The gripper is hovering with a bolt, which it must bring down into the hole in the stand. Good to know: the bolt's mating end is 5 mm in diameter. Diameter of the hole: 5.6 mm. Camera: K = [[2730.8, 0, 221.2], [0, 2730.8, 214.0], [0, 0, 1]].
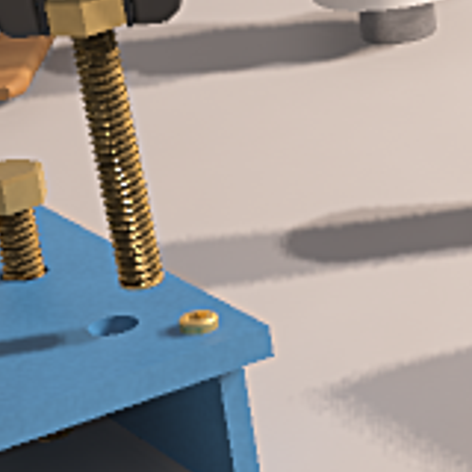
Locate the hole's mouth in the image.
(113, 325)
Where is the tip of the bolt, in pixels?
(142, 282)
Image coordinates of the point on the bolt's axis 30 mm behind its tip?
(88, 13)
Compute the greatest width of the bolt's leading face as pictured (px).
45 px
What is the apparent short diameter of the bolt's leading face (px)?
16 px
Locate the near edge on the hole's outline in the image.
(114, 334)
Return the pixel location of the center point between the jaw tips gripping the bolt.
(91, 26)
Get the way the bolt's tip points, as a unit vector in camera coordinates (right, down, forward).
[0.17, 0.93, 0.33]
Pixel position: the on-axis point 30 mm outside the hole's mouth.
(67, 59)
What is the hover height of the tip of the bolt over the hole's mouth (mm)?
5.0 mm
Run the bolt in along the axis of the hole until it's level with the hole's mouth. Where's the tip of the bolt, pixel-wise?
(149, 325)
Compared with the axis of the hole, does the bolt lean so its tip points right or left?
Right
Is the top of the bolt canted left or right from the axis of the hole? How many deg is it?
Left, 2°
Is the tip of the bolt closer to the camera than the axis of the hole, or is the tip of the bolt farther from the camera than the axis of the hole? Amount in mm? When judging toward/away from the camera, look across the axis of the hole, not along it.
Closer, 1.9 mm
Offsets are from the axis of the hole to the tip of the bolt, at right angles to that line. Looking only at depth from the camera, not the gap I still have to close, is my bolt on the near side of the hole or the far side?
It's on the near side.
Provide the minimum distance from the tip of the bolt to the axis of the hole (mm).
4.2 mm
